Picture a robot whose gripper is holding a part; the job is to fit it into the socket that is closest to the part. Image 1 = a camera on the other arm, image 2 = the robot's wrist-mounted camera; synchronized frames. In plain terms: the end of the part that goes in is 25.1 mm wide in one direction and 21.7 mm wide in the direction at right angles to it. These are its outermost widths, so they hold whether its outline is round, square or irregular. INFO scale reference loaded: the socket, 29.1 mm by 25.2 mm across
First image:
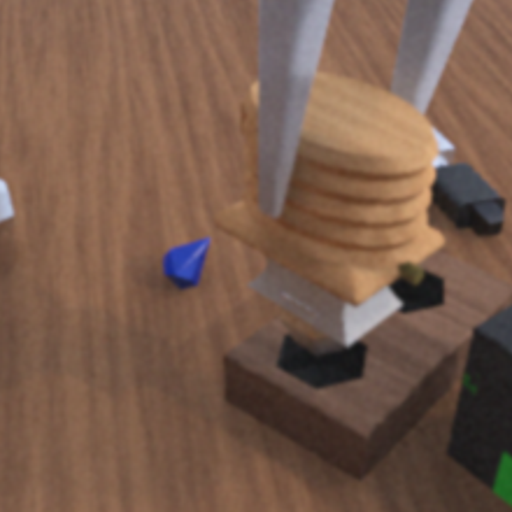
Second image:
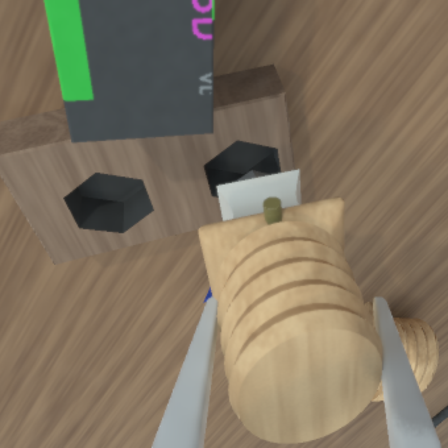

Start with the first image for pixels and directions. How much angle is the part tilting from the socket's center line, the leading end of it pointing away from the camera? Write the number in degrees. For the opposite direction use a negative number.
+1

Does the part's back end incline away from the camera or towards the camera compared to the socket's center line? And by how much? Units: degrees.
Towards, 1°

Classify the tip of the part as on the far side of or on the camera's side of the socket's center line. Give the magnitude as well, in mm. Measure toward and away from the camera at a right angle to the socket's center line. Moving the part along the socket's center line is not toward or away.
Camera's side, 1.8 mm

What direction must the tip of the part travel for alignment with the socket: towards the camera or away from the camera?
Away

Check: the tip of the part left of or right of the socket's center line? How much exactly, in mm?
Left, 0.9 mm

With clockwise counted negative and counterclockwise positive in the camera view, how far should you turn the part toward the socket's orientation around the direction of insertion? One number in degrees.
+3°

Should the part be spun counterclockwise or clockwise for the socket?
Counterclockwise
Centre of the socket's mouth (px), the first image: (322, 355)
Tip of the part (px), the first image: (321, 337)
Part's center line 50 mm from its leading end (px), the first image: (334, 186)
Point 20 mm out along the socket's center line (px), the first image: (326, 302)
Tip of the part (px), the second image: (254, 187)
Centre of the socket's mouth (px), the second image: (244, 172)
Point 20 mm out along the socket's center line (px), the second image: (254, 214)
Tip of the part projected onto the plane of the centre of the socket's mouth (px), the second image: (249, 170)
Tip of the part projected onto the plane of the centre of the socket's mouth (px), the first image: (319, 359)
